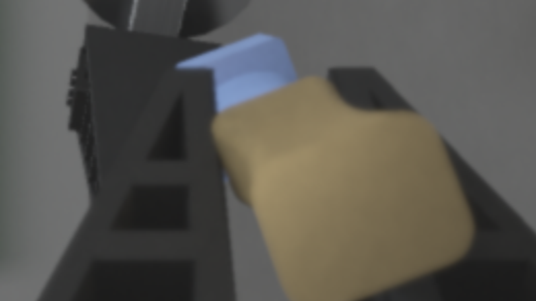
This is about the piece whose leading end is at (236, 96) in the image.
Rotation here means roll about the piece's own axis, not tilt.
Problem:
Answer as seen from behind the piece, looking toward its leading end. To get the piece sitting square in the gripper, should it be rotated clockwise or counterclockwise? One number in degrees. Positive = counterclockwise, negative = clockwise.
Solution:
-20

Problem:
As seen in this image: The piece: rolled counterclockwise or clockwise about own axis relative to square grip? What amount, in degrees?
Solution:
Counterclockwise, 20°
